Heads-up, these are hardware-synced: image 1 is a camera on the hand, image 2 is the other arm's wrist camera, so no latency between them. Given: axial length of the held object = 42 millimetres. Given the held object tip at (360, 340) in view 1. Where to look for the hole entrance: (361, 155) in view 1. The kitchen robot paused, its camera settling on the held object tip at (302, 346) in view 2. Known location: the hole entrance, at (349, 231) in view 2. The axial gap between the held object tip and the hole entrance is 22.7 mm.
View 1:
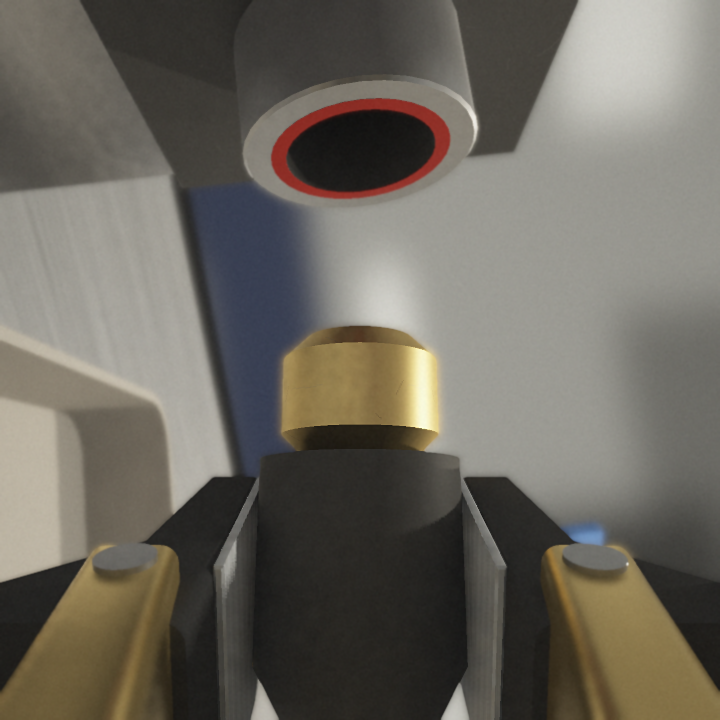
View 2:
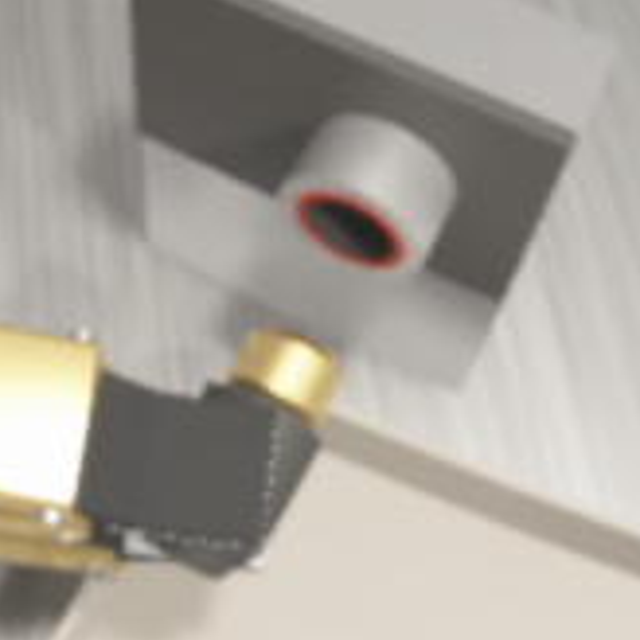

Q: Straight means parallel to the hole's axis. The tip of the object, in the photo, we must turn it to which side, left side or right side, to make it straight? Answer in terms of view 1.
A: left
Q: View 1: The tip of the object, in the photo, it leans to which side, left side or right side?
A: right
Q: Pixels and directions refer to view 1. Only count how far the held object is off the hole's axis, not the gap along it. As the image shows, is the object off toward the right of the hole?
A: No
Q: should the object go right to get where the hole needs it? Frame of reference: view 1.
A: yes
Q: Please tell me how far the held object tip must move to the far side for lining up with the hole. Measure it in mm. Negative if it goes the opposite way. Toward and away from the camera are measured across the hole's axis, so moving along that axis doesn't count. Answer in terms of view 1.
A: -2.4
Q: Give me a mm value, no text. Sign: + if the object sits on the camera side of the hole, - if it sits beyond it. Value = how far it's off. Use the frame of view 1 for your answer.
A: -2.4
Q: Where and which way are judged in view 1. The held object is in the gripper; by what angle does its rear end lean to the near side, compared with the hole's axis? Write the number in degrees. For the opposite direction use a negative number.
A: 1
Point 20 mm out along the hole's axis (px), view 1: (382, 309)
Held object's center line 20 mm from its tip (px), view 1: (360, 514)
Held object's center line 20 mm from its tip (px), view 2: (246, 445)
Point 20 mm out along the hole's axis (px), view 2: (297, 320)
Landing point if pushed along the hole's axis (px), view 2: (360, 244)
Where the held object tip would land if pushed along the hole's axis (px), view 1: (338, 168)
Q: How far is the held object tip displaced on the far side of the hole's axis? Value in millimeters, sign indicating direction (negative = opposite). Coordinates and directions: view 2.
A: 2.5
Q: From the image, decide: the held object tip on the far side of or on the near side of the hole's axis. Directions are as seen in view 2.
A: Far side
